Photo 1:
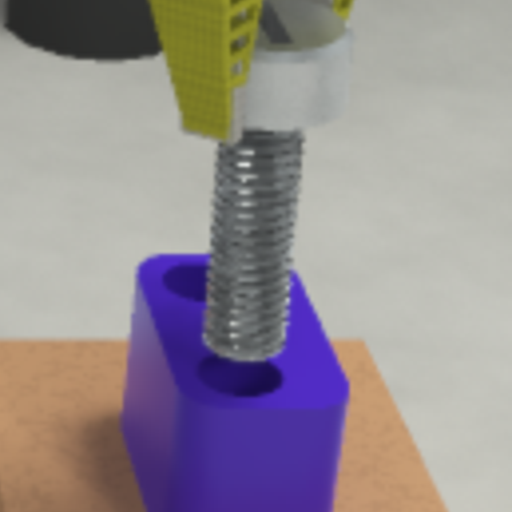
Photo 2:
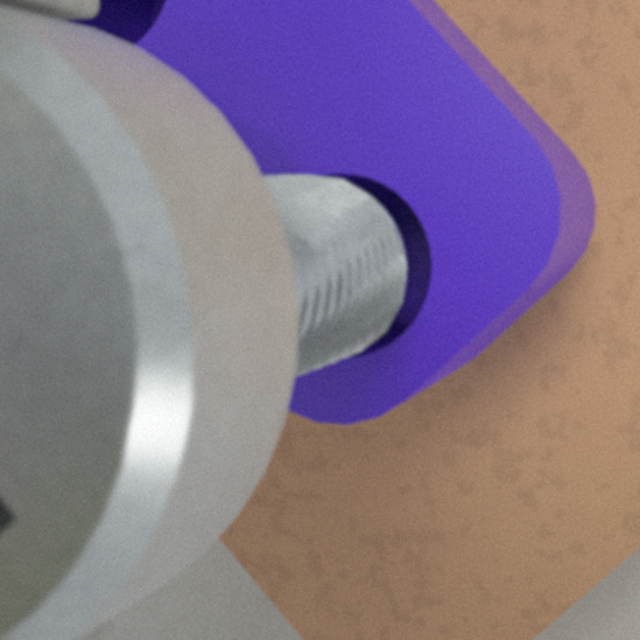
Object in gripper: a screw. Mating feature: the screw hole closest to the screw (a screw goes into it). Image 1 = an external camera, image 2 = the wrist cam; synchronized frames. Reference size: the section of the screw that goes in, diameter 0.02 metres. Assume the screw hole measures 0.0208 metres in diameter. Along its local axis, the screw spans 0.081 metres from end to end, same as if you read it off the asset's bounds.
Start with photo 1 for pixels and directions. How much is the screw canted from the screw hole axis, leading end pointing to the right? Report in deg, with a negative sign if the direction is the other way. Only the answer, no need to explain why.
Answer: 2

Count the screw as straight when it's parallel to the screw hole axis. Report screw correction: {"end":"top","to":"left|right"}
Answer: {"end":"top","to":"right"}

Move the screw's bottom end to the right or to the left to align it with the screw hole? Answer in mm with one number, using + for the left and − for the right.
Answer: 0.1

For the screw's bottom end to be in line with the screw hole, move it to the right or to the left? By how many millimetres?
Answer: Left, 0.1 mm

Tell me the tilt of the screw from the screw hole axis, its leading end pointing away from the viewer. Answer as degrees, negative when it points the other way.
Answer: 0

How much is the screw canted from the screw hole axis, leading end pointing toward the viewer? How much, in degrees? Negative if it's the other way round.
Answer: 0
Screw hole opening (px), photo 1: (239, 374)
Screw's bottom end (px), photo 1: (243, 342)
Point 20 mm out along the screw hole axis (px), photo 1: (248, 300)
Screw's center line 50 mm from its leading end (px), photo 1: (259, 149)
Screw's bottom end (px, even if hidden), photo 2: (320, 268)
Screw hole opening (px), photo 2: (341, 265)
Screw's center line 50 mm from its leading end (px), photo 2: (107, 304)
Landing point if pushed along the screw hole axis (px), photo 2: (342, 265)
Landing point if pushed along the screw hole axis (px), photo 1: (239, 374)
